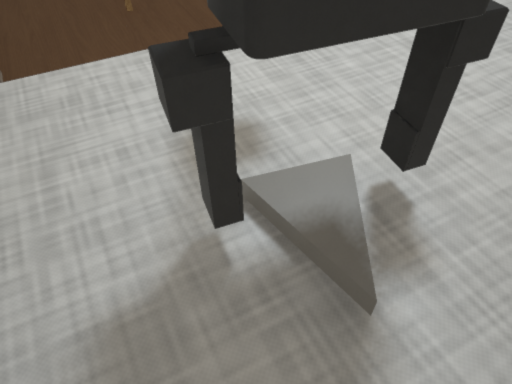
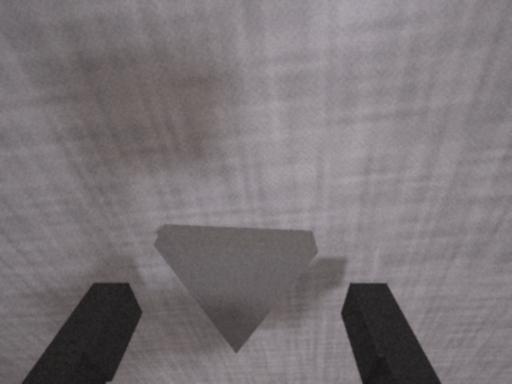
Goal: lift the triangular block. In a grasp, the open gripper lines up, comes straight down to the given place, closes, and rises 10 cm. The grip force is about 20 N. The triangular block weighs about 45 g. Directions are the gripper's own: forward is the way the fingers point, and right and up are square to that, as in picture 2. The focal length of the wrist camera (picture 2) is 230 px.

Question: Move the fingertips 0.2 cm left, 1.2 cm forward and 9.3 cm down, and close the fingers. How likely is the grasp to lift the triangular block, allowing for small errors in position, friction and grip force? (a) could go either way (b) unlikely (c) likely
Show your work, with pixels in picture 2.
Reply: Open fingertips: (178, 360) and (312, 361)
Their height above the table: 1.0 cm
Way in: clear.
Between the pads: nothing. They close 0.9 cm to the side of it.
Answer: b

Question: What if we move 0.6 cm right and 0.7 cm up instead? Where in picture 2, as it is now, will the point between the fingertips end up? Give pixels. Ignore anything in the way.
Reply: (251, 288)

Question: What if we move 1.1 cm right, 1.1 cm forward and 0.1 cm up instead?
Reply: (263, 276)
